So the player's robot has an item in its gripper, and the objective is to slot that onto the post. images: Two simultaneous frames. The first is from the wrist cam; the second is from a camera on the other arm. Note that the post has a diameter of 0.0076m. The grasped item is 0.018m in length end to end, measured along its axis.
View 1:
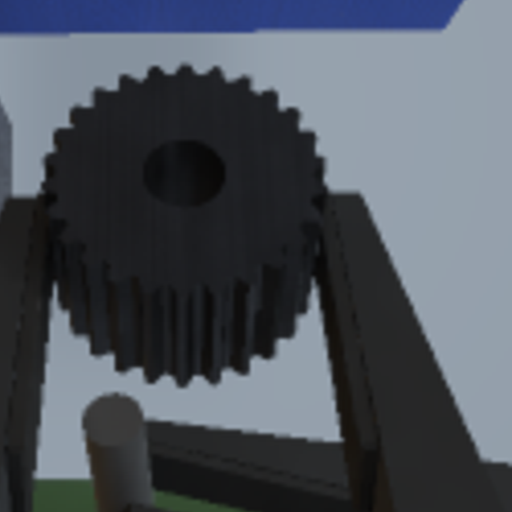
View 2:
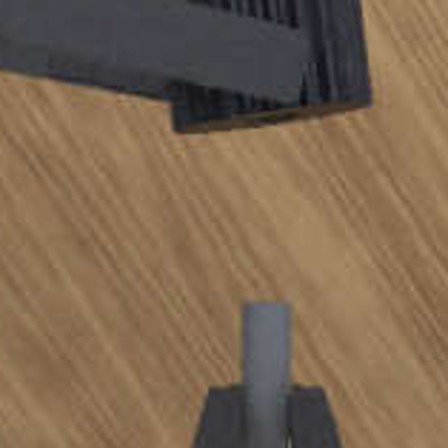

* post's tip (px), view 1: (112, 419)
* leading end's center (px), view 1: (183, 269)
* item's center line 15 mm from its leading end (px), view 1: (184, 189)
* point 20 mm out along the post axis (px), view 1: (97, 316)
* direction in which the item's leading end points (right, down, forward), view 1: [0.02, 0.63, 0.78]
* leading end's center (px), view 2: (273, 118)
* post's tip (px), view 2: (265, 302)
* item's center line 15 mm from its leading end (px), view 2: (258, 8)
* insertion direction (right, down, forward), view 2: [0.00, 1.00, 0.10]
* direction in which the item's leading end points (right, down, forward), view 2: [0.14, 0.98, 0.15]
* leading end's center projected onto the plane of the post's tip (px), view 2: (272, 306)
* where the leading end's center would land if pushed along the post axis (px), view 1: (194, 410)
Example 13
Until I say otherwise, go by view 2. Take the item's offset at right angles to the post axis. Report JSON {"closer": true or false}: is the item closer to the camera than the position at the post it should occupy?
{"closer": true}
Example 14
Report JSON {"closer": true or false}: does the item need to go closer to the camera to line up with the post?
{"closer": false}
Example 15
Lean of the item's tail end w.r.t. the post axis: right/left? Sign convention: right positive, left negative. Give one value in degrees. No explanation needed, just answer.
-8
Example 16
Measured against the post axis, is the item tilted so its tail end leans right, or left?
left
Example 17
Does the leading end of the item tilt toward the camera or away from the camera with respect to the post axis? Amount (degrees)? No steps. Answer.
away, 3°
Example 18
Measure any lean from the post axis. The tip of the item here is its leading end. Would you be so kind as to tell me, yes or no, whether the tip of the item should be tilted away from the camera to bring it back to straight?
No
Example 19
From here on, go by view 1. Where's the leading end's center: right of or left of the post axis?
right
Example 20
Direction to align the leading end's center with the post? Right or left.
left
